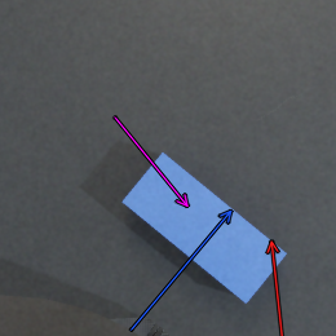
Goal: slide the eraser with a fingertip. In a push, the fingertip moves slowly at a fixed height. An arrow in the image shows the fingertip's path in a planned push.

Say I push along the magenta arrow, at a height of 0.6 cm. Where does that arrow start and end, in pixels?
From (115, 117) to (187, 205)

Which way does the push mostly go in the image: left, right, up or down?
down

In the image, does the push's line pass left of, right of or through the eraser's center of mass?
Through it

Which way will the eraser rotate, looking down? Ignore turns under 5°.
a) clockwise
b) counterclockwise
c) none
c
